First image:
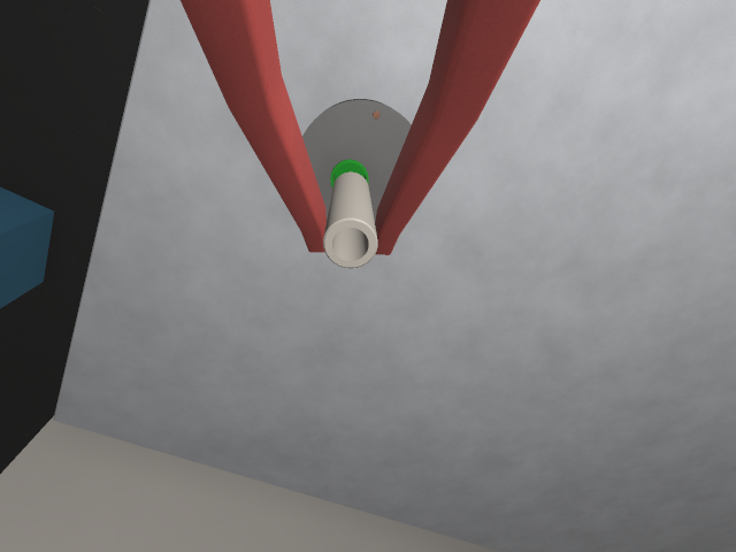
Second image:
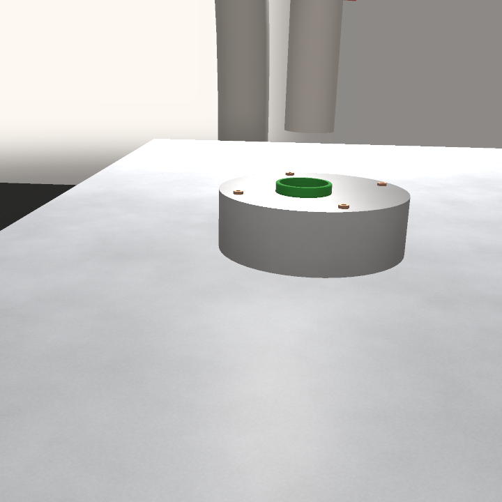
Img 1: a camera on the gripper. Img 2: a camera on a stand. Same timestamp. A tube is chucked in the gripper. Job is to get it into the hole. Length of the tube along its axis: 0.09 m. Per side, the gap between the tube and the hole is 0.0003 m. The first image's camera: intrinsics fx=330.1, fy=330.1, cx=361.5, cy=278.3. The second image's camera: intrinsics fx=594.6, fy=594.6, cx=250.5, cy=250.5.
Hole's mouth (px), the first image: x=349, y=180
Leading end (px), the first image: x=350, y=190
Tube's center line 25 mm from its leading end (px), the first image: x=350, y=201
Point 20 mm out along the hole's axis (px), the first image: x=349, y=187
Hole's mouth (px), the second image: x=303, y=182
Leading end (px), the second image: x=309, y=130
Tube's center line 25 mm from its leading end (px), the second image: x=312, y=78
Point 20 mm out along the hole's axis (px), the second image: x=305, y=143
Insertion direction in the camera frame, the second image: [-0.02, 0.95, 0.30]
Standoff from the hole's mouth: 26.4 mm
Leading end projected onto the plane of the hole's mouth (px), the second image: x=306, y=182
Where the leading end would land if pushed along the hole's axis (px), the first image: x=351, y=181

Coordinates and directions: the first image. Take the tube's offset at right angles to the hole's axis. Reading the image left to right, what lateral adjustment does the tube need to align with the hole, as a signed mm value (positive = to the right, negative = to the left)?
-1.4 mm
